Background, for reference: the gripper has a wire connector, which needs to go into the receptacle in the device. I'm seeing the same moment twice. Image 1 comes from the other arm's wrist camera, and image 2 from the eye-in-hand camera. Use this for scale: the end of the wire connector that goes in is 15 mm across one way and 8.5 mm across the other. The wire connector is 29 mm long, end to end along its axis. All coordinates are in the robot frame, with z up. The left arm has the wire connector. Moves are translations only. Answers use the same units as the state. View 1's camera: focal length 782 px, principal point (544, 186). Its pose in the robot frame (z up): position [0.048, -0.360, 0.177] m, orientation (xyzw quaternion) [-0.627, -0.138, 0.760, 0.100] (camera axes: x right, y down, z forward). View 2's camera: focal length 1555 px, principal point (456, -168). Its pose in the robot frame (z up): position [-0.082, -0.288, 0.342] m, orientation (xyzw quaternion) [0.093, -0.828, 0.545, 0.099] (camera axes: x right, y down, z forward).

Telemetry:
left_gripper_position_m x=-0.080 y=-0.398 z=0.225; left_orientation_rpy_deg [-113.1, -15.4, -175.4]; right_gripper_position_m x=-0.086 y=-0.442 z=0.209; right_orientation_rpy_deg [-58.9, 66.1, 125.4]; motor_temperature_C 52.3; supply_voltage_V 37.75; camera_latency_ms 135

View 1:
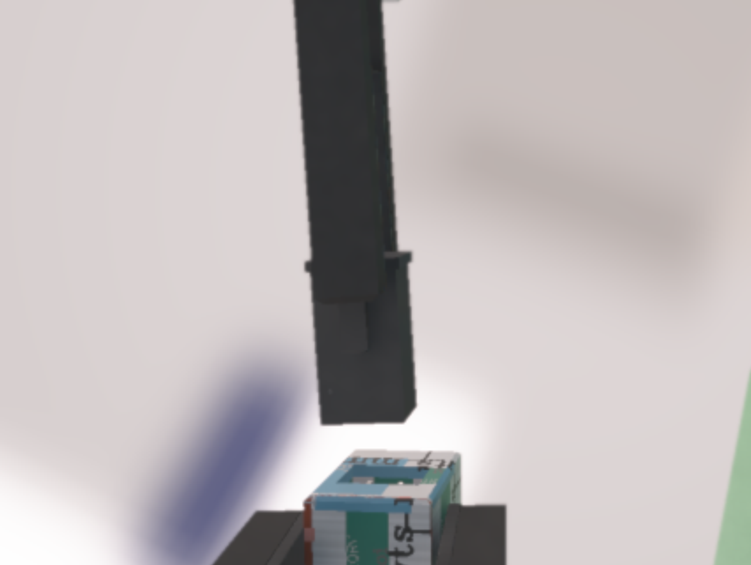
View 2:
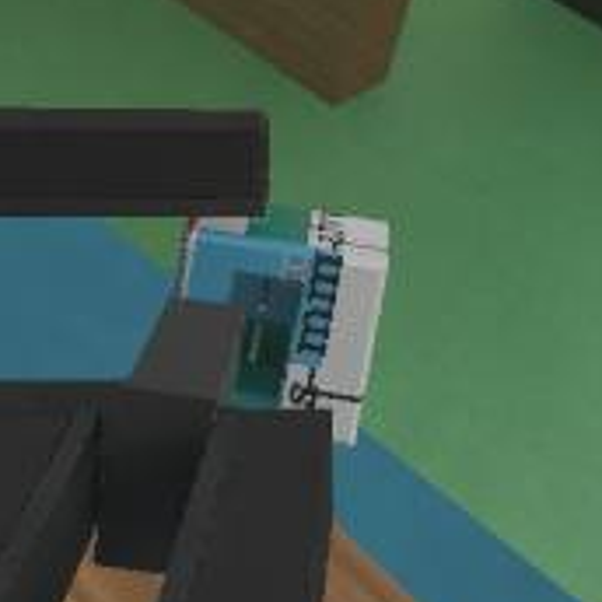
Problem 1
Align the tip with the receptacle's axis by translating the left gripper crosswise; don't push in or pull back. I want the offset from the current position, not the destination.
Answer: x=-0.006 y=0.000 z=0.000
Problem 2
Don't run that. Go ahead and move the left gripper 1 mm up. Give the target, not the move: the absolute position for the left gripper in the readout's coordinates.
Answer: x=-0.080 y=-0.398 z=0.226
